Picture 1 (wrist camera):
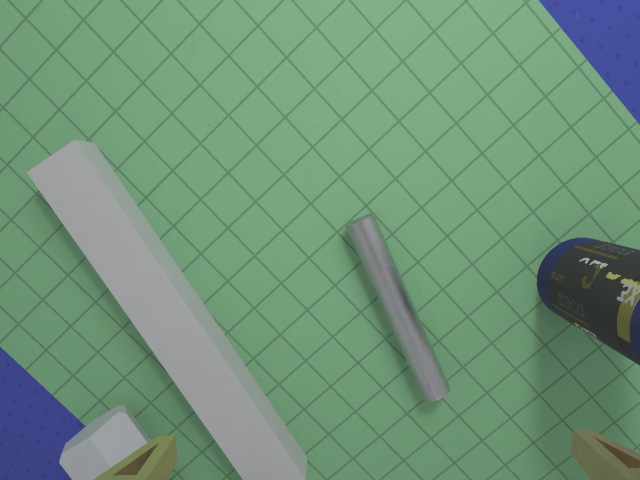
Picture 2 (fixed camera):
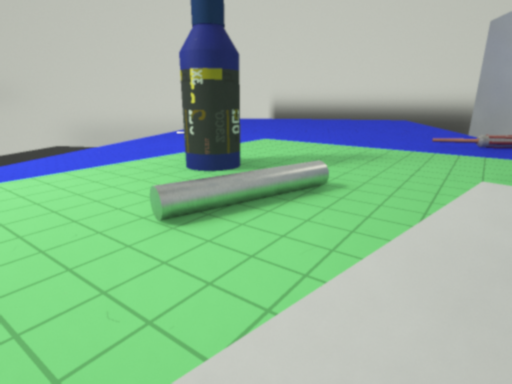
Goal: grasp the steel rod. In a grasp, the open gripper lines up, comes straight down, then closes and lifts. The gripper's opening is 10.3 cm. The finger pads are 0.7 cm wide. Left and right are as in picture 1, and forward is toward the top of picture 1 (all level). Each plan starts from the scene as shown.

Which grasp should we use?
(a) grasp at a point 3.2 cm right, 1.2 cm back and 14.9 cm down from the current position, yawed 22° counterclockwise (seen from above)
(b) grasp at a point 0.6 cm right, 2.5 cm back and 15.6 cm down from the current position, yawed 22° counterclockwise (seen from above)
(b)

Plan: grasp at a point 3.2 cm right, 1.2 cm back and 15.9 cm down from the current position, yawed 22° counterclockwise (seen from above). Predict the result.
It's held firmly, and lifts cleanly.

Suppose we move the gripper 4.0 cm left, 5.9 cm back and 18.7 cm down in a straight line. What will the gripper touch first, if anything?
The bar

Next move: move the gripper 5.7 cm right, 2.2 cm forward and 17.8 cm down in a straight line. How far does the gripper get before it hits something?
About 13.1 cm
